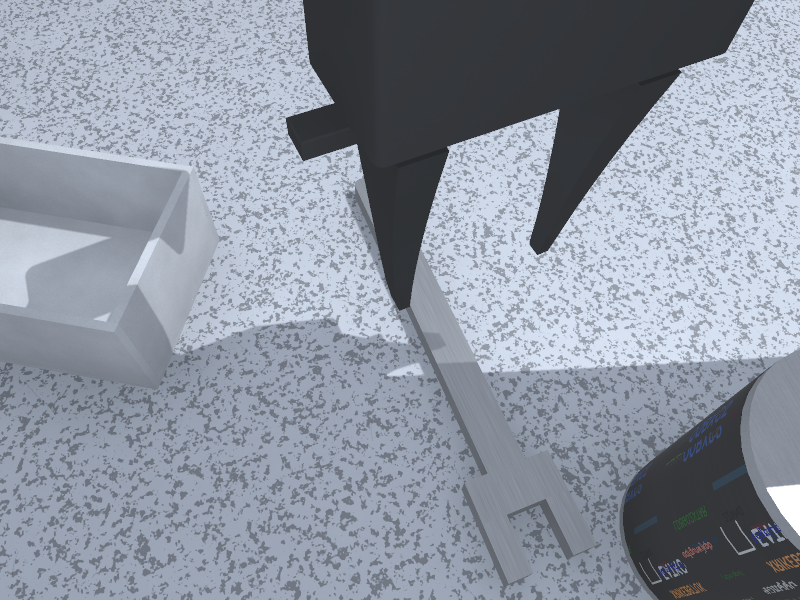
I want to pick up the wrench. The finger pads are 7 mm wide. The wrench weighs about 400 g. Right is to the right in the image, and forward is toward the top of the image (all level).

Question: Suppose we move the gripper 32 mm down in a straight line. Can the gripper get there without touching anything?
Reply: Yes
